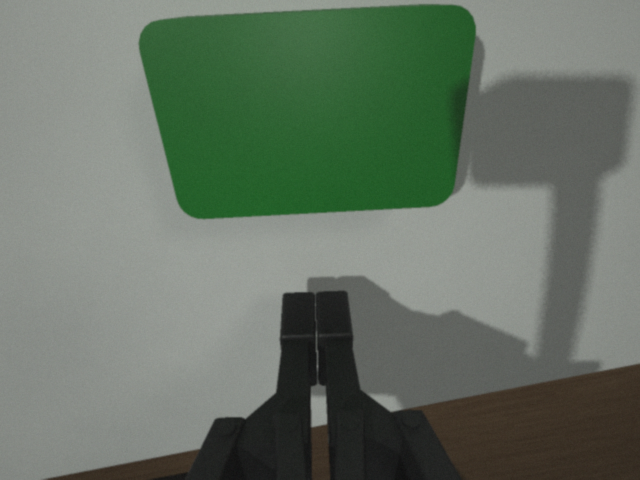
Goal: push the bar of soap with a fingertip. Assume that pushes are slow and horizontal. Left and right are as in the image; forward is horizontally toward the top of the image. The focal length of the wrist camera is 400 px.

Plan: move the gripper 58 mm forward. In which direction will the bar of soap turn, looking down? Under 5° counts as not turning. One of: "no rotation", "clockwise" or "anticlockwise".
no rotation
